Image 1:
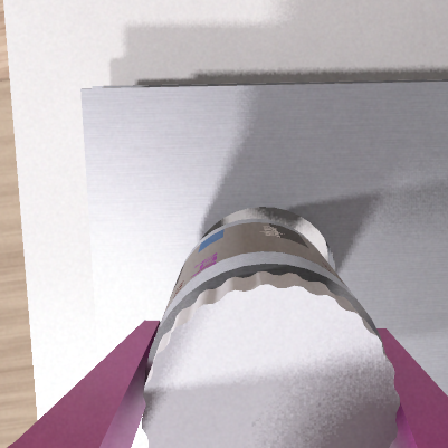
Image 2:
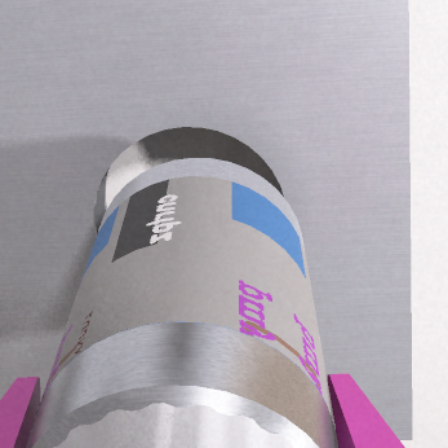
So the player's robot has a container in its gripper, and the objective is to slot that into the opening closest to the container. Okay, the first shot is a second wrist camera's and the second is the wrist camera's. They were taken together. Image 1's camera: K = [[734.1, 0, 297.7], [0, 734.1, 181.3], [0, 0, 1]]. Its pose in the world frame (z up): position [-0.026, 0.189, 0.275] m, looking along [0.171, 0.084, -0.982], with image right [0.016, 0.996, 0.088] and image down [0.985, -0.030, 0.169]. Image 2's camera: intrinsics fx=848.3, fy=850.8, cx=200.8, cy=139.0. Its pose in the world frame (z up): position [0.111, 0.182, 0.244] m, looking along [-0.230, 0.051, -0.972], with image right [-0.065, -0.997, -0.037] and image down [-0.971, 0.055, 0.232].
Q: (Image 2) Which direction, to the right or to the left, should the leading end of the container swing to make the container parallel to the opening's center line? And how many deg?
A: right, 1 degree

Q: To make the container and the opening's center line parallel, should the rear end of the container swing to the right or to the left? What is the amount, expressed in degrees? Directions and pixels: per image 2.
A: left, 1 degree

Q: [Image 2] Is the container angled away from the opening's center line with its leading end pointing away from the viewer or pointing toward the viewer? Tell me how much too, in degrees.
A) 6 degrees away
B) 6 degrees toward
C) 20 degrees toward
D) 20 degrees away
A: B

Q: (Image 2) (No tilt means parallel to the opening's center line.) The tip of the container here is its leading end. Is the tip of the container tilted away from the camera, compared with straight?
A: No

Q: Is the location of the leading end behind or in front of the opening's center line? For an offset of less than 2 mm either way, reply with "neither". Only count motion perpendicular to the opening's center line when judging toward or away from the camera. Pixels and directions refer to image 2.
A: neither

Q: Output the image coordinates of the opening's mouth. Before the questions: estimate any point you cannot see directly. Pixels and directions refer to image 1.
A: [262, 279]

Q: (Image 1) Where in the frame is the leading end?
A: [254, 294]

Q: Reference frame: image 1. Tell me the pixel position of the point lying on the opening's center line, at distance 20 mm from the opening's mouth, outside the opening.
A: [265, 299]

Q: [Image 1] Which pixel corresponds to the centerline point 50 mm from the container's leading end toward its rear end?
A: [261, 340]

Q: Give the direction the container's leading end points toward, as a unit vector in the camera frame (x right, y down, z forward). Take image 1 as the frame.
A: [-0.09, -0.06, 0.99]

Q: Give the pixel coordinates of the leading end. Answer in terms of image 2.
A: [200, 250]

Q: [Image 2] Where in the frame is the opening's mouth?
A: [189, 222]

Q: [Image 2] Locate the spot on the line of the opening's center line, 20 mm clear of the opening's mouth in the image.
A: [185, 252]

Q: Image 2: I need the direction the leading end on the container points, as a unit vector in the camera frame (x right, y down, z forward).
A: [0.04, -0.34, 0.94]

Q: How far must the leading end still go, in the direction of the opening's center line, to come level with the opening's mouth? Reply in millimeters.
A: 17.3 mm

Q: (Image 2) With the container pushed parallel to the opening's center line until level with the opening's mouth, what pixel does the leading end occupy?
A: [203, 224]

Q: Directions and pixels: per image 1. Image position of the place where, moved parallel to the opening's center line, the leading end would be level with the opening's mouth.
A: [253, 277]
